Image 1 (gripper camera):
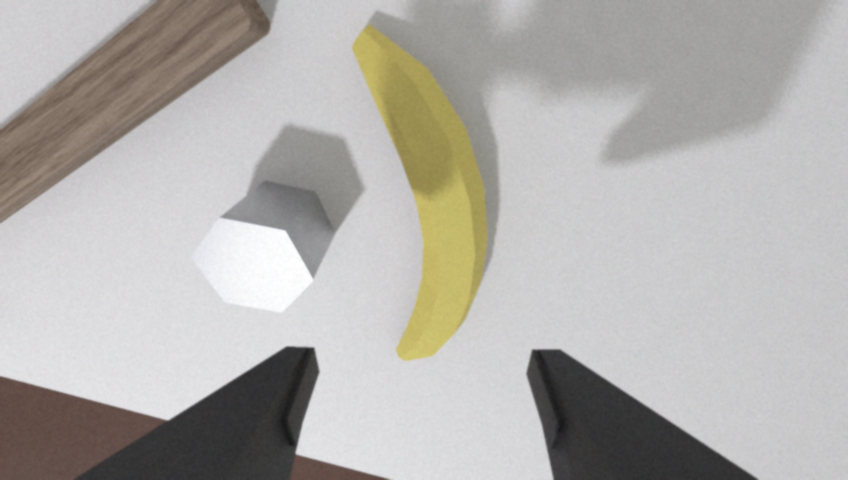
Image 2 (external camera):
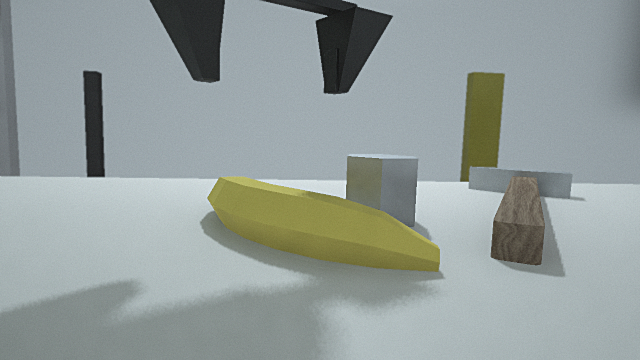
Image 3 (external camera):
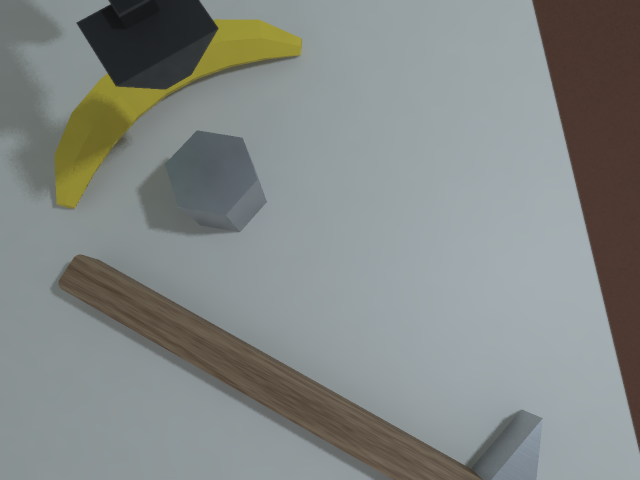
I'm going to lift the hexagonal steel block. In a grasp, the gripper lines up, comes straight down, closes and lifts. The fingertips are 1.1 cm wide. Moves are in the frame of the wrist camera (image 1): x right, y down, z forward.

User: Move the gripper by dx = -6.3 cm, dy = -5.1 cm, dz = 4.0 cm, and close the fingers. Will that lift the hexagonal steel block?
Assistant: Yes.
